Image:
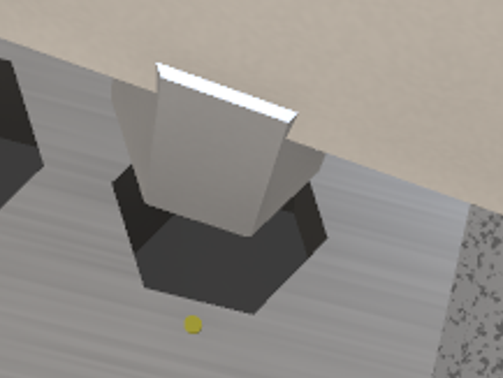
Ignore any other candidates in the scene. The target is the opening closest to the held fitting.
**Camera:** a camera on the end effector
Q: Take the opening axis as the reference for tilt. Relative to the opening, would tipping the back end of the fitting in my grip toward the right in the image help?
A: No
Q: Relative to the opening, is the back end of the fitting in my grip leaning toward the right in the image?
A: Yes
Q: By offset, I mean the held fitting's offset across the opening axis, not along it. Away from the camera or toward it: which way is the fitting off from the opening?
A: away
